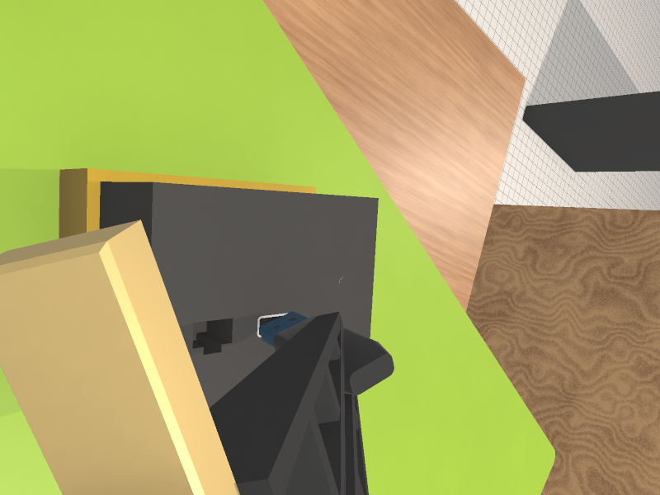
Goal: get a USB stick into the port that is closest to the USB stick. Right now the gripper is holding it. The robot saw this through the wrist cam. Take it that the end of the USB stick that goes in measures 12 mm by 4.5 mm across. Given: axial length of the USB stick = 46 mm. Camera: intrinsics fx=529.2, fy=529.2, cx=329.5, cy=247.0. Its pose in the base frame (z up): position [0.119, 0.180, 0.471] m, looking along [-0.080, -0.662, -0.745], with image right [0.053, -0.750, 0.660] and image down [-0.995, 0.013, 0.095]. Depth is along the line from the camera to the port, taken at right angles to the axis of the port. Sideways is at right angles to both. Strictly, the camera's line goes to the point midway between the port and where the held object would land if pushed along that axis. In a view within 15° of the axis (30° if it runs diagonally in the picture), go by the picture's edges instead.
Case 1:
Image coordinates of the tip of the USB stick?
(277, 325)

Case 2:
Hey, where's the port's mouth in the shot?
(276, 324)

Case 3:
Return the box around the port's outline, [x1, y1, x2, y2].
[258, 314, 293, 335]

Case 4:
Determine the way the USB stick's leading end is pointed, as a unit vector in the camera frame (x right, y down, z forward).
[-0.54, -0.11, 0.83]

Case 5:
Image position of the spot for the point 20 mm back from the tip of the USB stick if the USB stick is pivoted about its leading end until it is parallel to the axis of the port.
(321, 340)

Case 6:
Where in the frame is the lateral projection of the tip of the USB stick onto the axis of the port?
(284, 327)

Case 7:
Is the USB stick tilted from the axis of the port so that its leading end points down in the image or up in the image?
Up

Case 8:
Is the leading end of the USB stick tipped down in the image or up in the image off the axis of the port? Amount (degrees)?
4.0 degrees up

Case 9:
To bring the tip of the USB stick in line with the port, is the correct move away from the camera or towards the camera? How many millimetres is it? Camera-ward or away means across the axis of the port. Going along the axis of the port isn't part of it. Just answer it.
2.6 mm away

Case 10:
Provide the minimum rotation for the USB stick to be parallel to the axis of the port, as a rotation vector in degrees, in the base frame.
[8, 1, 0]

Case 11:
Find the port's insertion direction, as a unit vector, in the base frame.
[0.00, 0.00, -1.00]

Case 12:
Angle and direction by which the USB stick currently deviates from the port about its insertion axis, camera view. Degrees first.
20.3° counterclockwise

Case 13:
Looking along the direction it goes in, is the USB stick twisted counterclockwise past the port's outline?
Yes.

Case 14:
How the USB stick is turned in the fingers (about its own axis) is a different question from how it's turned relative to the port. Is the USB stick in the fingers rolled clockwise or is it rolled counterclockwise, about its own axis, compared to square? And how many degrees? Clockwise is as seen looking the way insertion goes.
0.7 degrees clockwise

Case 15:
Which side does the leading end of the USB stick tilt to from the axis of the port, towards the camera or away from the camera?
Away

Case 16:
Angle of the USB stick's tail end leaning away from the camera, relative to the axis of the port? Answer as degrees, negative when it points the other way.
-7.2
